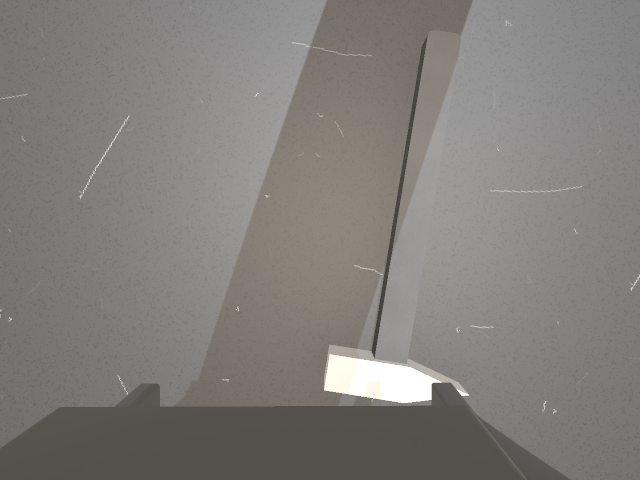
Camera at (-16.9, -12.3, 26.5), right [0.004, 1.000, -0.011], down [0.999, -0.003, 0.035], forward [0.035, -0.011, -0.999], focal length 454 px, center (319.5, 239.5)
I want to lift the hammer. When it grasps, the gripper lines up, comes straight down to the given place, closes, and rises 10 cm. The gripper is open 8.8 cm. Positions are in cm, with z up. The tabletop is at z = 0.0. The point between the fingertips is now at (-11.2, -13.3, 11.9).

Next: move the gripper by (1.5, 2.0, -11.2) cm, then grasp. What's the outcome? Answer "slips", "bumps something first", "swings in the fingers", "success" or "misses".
success

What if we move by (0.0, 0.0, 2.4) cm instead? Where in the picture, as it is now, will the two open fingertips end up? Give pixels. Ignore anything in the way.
(129, 434) and (451, 433)

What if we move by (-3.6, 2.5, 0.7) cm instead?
(231, 292) and (520, 290)

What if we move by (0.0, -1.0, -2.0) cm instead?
(153, 379) and (391, 378)

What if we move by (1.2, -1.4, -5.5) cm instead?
(175, 378) and (371, 377)

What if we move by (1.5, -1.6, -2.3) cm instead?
(140, 414) and (373, 414)

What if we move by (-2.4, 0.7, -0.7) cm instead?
(187, 322) and (446, 321)

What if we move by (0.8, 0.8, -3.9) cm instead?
(215, 382) and (429, 381)

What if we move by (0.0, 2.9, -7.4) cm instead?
(275, 341) and (455, 340)
